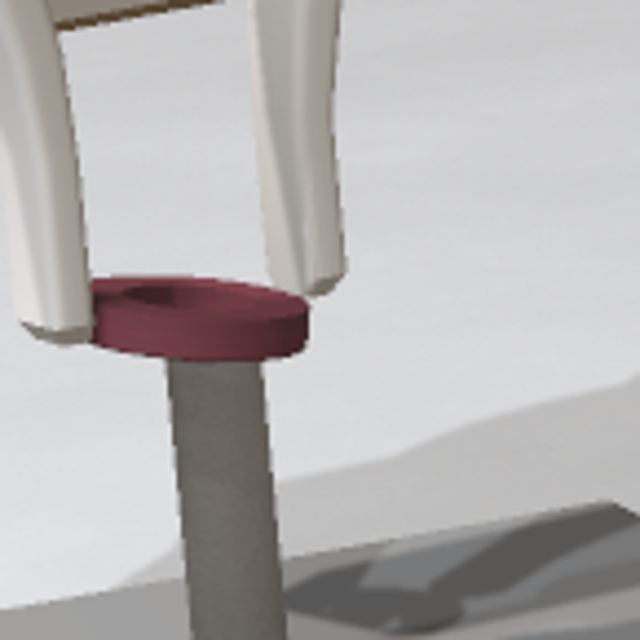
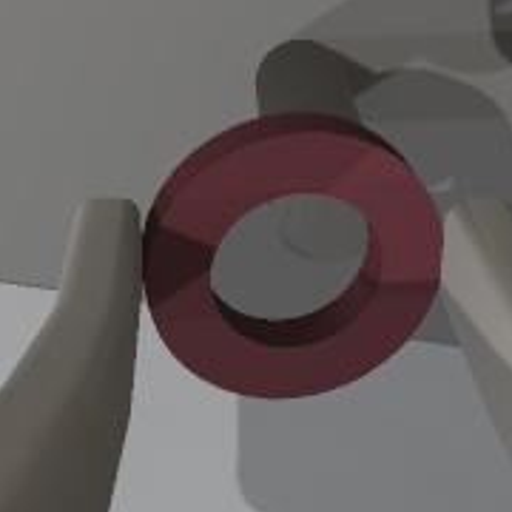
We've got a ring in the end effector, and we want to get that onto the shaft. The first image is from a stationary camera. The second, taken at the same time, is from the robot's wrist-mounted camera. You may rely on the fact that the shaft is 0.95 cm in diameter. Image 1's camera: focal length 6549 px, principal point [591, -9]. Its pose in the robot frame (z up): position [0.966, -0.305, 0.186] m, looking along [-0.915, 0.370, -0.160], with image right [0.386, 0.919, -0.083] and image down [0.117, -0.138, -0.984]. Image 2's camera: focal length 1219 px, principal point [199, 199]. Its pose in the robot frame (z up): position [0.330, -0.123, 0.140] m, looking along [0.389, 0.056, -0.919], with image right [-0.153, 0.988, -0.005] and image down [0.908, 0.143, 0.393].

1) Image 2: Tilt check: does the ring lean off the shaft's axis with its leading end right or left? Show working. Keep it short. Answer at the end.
Leading end at [285, 247]
10 mm back along its center line: [315, 312]
If it were straight, that would be at [293, 306]
The difference has a component of 20.0 px right
At about 13.93 px/mm, that's 20.0 / 13.93 = 1.4 mm
Its tail end leans asin(1.4 / 10) = 8° that way, so its leading end points left
Final answer: Left
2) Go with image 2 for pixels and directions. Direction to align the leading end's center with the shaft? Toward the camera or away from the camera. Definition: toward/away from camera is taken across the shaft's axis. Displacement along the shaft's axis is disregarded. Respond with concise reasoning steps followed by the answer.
Image 2: leading end at [285, 247], shaft at [329, 209]
Image 1: leading end at [188, 339], shaft at [213, 355]
Let g be the gap along the axis, d the offset away from image 2's camera, and s the offset to the right in image 2
s ≈ -4.0 mm
In image 2 it looks 2.1 mm out along the axis: 0.41 g + 0.91 d + 0.04 s = 2.1
In image 1 it looks 1.8 mm out along the axis: 0.98 g - 0.16 d + 0.13 s = 1.8
Solving: g = 2.6 mm, d = 1.3 mm
Final answer: Toward
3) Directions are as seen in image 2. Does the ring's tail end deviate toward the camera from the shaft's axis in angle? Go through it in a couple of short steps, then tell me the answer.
Leading end at [285, 247]
10 mm back along its center line: [315, 312]
If it were straight, that would be at [293, 306]
The difference has a component of 10.3 px away from the camera
At about 12.27 px/mm, that's 10.3 / 12.27 = 0.8 mm
Its tail end leans asin(0.8 / 10) = 5° that way, so its leading end points toward the camera
Final answer: No
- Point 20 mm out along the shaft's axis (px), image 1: [194, 155]
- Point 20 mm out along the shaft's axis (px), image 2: [358, 332]
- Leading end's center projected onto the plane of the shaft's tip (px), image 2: [283, 233]
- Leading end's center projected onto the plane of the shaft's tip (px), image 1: [190, 365]
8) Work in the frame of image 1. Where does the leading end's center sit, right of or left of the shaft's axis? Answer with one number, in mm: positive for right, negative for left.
-2.3
